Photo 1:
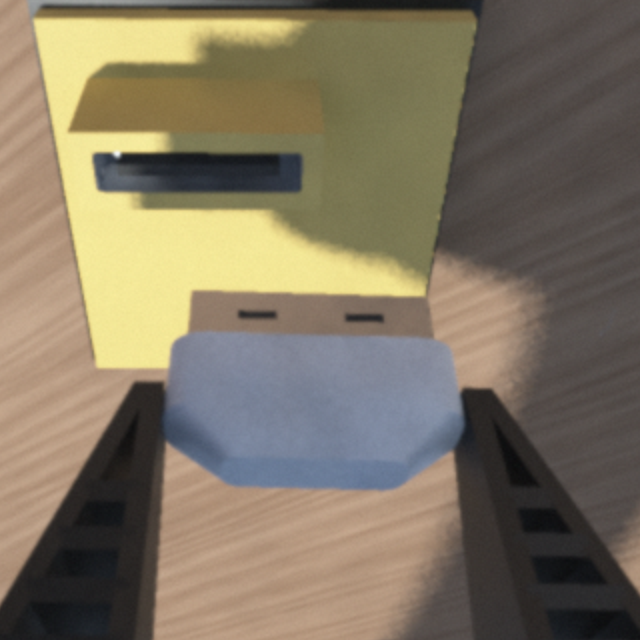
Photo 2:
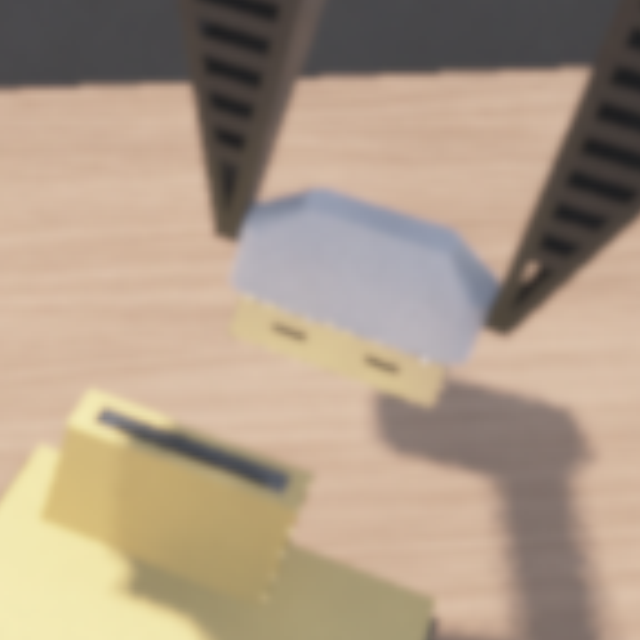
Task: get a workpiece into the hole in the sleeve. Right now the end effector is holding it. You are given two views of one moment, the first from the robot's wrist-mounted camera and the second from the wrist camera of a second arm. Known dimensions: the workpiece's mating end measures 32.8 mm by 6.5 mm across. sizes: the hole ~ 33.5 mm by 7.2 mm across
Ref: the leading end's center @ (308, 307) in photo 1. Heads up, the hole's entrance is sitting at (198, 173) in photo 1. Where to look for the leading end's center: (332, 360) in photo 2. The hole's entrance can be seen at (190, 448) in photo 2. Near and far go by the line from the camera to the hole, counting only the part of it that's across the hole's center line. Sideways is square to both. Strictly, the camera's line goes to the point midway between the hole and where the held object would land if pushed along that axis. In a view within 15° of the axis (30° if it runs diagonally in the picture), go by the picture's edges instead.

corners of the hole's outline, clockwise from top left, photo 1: (90, 151), (303, 152), (301, 193), (96, 192)
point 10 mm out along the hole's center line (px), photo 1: (194, 206)
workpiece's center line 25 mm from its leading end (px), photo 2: (378, 230)
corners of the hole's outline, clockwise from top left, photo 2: (103, 404), (292, 475), (283, 495), (91, 422)
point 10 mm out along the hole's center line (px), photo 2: (207, 399)
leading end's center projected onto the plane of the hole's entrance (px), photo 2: (280, 500)
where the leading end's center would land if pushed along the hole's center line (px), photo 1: (300, 204)
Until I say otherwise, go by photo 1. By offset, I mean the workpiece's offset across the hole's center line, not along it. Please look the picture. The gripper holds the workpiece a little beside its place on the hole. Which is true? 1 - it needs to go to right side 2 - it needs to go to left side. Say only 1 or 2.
2
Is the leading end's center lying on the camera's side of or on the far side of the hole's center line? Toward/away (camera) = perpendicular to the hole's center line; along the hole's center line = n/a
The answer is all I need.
far side
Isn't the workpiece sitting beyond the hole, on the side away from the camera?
Yes
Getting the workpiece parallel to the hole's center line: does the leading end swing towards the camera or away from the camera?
away
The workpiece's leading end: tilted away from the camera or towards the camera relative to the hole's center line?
towards
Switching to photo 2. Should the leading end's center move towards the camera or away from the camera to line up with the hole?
away
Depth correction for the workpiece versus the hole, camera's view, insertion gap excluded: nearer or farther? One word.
farther
